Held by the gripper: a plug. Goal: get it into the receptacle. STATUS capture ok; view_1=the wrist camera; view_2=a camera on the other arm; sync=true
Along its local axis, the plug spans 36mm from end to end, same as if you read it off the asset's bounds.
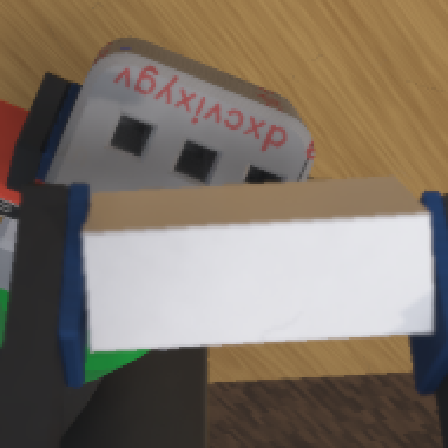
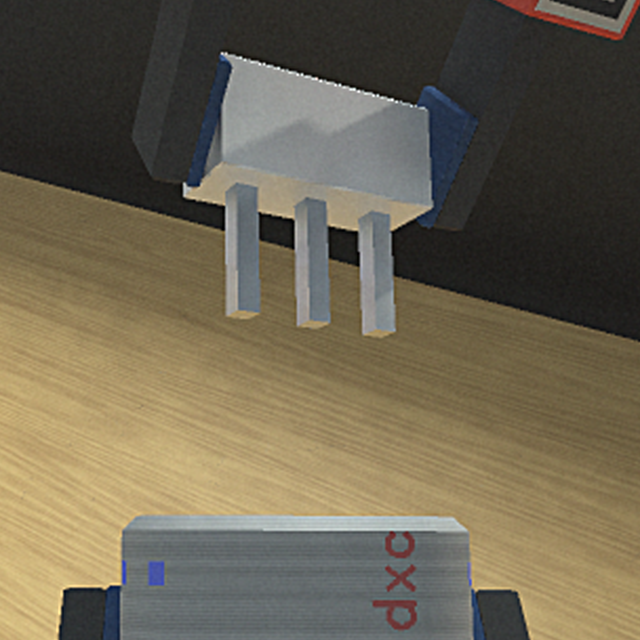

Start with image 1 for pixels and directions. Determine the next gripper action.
Twist the plug 25° clockwise, as seen from its rear end. Move the plug 5 mm left and 3 mm toward the bottom of the picture. Then push it straight in.
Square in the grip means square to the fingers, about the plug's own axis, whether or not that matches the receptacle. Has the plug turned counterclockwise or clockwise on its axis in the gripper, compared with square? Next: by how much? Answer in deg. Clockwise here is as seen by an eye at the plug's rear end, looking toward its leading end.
counterclockwise, 5°
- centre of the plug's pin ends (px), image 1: (235,195)
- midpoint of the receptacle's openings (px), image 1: (195,162)
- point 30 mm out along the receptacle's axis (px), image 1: (200,217)
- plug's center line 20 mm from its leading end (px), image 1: (246,237)
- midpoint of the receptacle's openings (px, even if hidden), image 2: (295,520)
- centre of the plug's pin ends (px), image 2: (313,324)
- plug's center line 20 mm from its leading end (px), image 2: (310,199)
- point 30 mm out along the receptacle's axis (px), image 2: (293,313)
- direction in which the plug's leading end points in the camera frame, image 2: [0.00, 0.98, -0.18]
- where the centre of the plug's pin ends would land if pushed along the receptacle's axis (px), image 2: (315,521)
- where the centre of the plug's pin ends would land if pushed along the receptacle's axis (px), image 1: (224,144)
